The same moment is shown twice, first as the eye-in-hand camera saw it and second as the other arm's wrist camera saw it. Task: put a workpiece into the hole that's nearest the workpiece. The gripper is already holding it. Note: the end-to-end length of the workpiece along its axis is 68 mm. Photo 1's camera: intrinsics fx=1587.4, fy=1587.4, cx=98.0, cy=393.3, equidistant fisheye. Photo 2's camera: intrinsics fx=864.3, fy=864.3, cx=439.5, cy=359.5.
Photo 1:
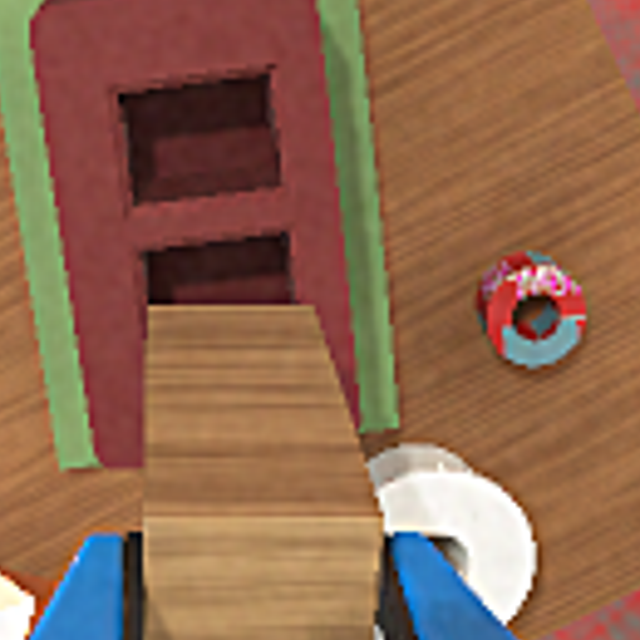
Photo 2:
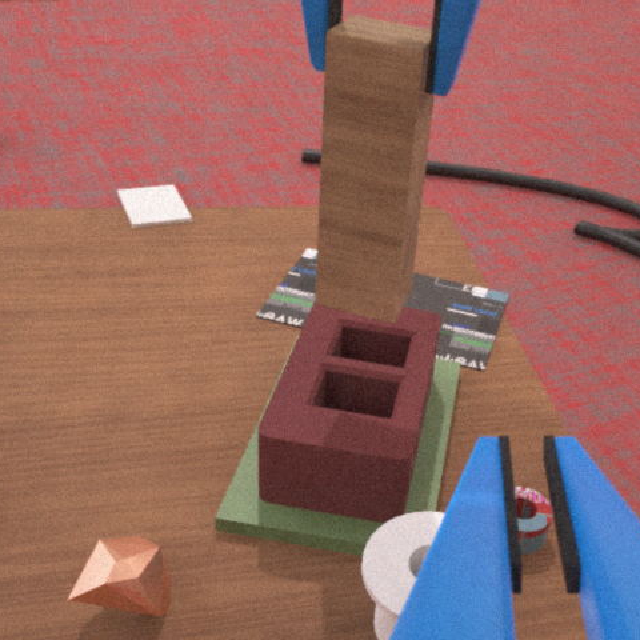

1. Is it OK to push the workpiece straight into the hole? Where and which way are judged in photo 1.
No. Roll the workpiece 7 degrees counterclockwise, as seen from its rear end. Then guide it straight in.
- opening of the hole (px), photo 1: (221, 298)
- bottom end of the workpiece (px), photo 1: (229, 363)
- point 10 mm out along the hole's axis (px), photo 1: (224, 318)
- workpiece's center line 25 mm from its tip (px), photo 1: (238, 431)
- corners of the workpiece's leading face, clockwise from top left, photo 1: (147, 303), (312, 303), (308, 421), (147, 421)
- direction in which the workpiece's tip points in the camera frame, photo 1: [0.03, -0.33, 0.94]
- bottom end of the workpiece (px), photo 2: (363, 299)
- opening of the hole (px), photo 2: (357, 390)
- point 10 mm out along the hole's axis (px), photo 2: (359, 361)
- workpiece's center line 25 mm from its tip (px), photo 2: (371, 212)
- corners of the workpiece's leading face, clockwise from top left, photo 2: (336, 276), (410, 294), (393, 324), (314, 305)
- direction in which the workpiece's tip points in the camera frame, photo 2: [-0.12, 0.81, 0.58]
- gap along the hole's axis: 30 mm
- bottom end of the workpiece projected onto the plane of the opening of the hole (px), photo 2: (356, 389)
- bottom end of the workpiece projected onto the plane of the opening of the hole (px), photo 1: (219, 297)
